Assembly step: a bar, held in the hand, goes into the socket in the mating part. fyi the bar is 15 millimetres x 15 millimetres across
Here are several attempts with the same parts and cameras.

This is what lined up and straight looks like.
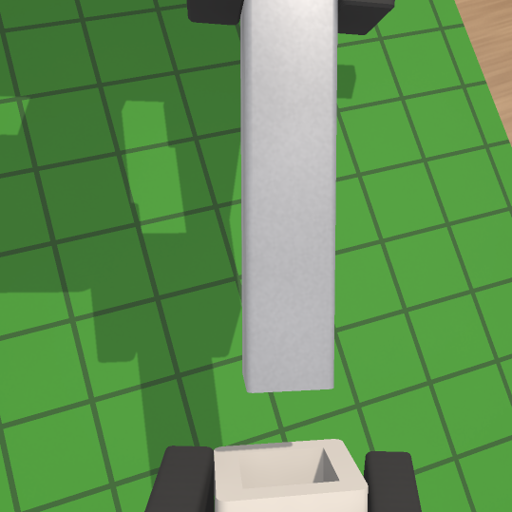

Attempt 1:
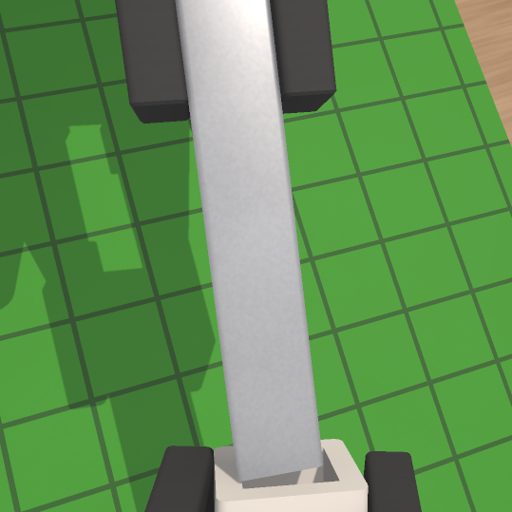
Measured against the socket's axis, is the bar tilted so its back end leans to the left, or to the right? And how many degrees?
Left, 7°

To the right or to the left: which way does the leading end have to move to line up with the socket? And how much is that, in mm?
Right, 1.6 mm

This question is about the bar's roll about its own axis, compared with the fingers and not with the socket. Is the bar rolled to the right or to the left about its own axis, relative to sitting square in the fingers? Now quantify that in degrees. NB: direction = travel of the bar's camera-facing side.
Left, 1°

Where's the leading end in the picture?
(277, 459)

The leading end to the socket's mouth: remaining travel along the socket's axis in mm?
1.2 mm
